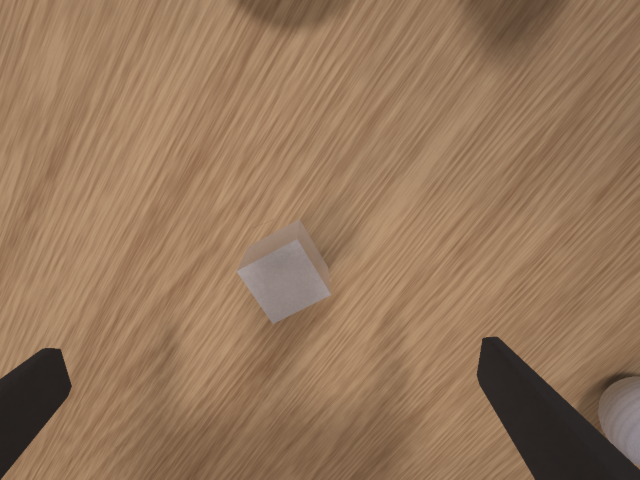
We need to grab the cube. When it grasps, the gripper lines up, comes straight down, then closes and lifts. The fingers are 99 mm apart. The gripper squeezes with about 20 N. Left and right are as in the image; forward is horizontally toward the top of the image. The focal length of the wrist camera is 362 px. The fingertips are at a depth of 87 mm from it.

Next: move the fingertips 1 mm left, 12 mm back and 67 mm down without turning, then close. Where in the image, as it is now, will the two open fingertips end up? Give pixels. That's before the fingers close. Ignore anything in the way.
[170, 287] and [403, 282]

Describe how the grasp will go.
It's held firmly, and lifts cleanly.

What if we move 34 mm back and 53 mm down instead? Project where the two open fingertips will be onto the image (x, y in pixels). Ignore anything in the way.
[169, 350] and [411, 344]

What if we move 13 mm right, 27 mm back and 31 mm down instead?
[180, 373] and [465, 365]
